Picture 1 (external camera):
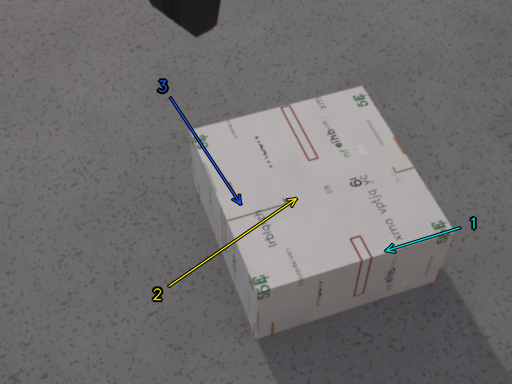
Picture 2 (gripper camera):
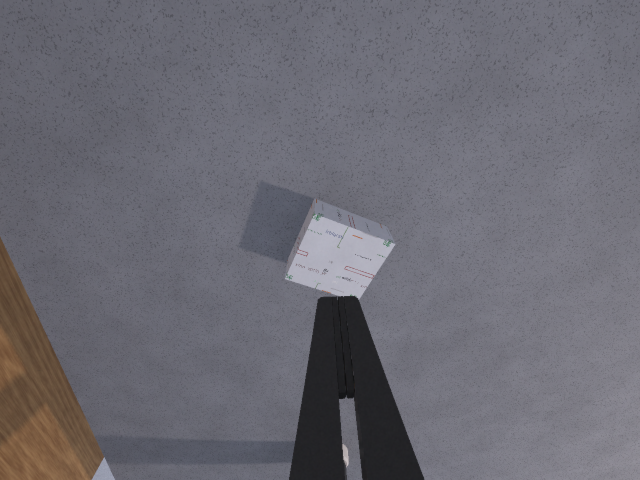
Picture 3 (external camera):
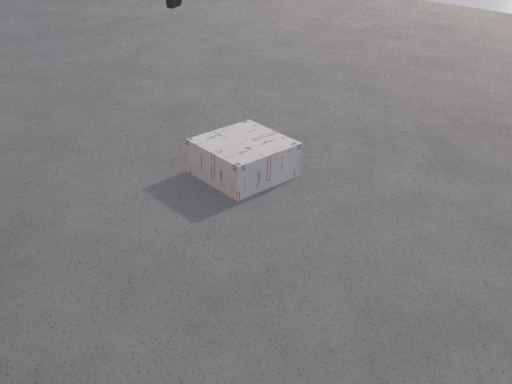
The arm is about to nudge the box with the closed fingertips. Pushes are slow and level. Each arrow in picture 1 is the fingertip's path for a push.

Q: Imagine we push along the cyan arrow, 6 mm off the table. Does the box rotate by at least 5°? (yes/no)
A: yes
